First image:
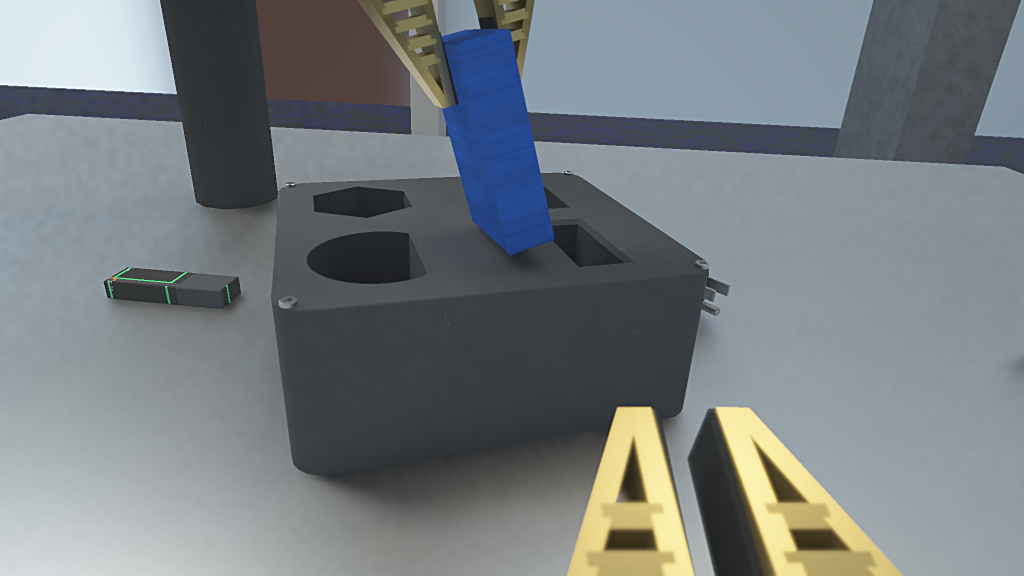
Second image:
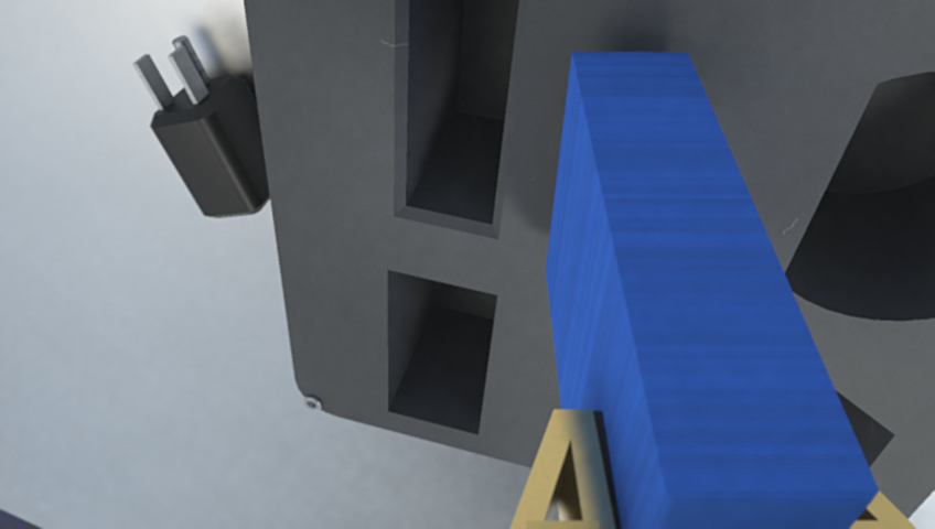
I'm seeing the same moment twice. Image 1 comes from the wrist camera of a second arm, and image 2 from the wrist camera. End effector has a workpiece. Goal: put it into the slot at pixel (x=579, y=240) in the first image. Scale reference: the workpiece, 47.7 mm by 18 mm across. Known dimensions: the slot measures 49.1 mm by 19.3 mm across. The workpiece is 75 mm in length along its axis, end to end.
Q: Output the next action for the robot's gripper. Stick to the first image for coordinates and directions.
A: Swing the workpiece's back end 15° to the right and 3° away from the viewer, pivoting on its leading end. Twist it 3° clockwise, as seen from its back end. Move the workpiece 28 mm to the right and 11 mm away from the viewer. Then slide it straight in.
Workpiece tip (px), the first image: [510, 230]
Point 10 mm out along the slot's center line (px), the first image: [582, 217]
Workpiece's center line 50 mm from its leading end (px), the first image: [480, 106]
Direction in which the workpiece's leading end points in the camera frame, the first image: [0.23, 0.87, 0.43]
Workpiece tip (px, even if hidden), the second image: [607, 172]
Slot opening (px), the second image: [452, 119]
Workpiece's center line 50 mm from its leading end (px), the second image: [661, 408]
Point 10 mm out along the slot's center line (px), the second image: [437, 147]
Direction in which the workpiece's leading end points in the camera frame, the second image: [-0.01, -0.70, 0.71]
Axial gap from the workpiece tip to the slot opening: 6 mm
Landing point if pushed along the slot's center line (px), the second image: [610, 154]
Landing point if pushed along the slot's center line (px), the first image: [510, 244]
